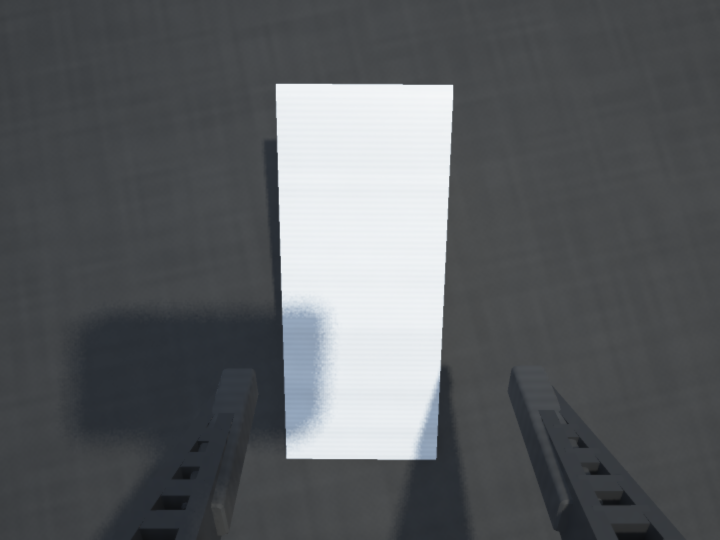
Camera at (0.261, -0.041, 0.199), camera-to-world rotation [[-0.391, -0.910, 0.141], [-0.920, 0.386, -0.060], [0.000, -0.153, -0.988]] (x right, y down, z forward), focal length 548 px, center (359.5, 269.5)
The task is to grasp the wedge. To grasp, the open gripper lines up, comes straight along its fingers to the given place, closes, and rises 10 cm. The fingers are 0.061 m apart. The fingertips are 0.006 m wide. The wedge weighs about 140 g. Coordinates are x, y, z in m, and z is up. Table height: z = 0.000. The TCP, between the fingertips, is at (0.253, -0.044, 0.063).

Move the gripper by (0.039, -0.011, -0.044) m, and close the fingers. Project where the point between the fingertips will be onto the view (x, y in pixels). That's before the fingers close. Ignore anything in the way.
(361, 250)

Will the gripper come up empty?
No.

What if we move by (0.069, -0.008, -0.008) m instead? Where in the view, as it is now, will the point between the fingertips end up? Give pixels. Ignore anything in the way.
(309, 130)

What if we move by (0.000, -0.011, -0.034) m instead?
(410, 361)
